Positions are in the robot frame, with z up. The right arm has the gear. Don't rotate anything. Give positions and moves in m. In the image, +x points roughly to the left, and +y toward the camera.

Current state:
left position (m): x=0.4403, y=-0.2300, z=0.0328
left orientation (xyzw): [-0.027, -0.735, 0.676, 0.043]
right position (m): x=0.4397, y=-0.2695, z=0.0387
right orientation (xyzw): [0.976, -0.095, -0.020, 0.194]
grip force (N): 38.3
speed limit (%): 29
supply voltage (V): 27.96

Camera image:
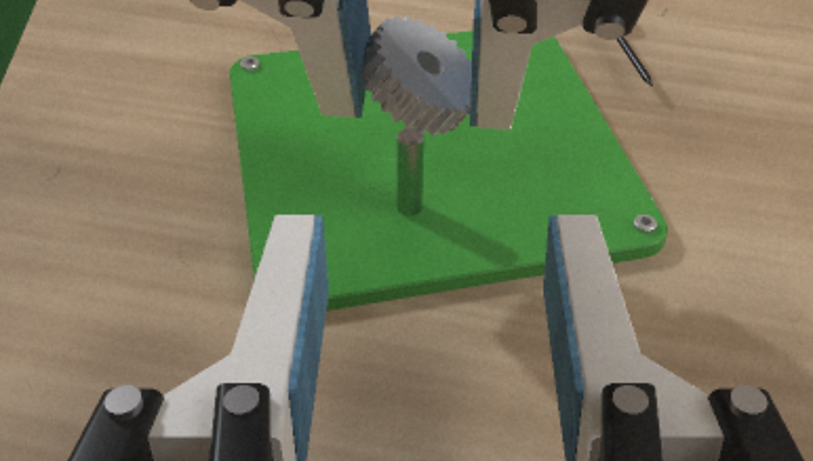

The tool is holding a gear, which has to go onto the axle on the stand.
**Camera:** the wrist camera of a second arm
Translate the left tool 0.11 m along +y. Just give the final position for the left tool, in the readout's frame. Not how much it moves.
x=0.4403, y=-0.1200, z=0.0328
